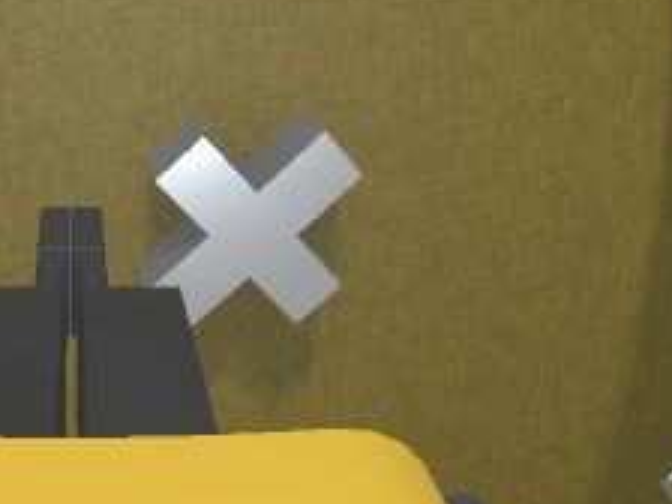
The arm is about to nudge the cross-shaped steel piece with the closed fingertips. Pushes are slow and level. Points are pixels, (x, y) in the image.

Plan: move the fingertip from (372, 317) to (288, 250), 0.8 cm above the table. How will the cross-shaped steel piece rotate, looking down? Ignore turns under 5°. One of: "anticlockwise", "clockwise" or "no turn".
no turn
